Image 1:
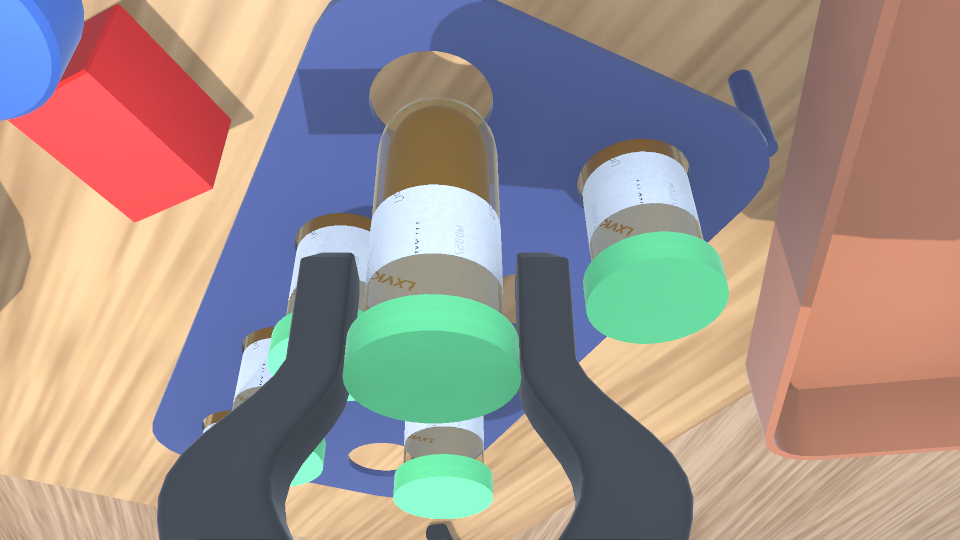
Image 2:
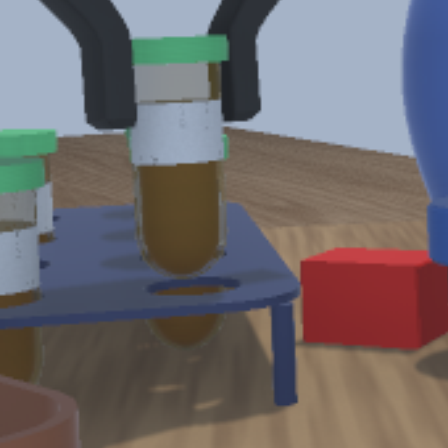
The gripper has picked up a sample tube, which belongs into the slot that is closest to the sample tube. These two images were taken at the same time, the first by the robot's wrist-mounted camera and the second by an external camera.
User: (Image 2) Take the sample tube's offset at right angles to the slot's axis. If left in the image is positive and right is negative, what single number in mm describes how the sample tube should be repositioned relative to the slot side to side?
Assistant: -2.0 mm
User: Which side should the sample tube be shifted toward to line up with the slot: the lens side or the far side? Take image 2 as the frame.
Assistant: the lens side
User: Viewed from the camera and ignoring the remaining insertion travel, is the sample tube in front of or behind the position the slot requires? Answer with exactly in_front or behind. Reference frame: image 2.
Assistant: behind
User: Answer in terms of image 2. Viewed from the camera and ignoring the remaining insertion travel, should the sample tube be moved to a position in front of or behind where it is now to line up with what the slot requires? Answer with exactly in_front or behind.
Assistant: in_front
